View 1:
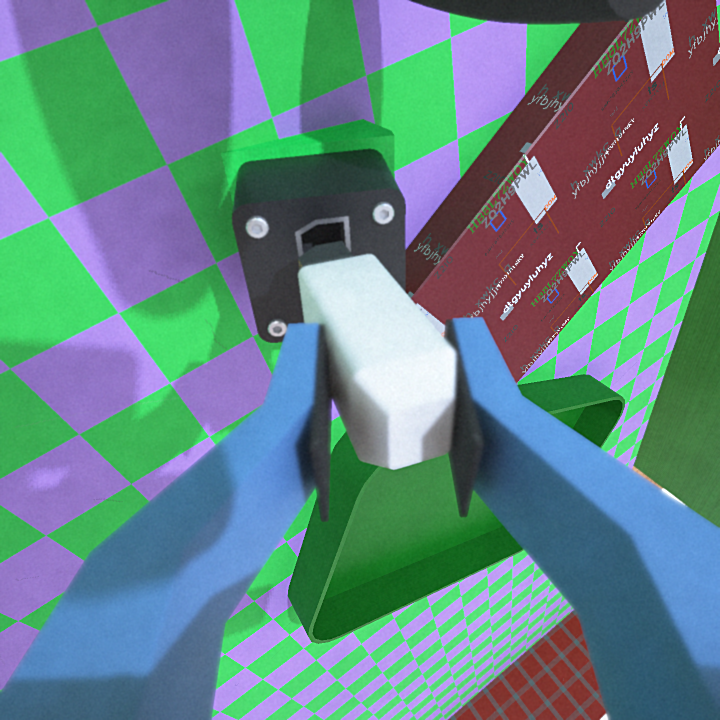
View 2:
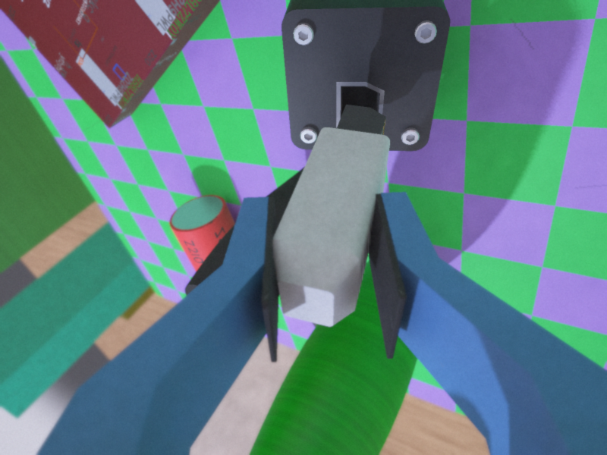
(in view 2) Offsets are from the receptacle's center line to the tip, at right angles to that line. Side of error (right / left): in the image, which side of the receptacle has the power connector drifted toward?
Right
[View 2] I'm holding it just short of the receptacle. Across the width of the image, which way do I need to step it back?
To the left.
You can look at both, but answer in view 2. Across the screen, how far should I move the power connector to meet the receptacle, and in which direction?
1.4 mm to the left
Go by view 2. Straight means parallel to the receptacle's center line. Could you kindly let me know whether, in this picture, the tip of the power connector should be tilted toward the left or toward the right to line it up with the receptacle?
The tip should be tilted toward the left.
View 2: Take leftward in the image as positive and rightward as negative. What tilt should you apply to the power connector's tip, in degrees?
10.9°
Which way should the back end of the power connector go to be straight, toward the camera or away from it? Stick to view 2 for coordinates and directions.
Toward the camera, by 2.8°.
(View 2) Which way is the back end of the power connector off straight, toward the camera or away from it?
Away from the camera, by 2.8°.
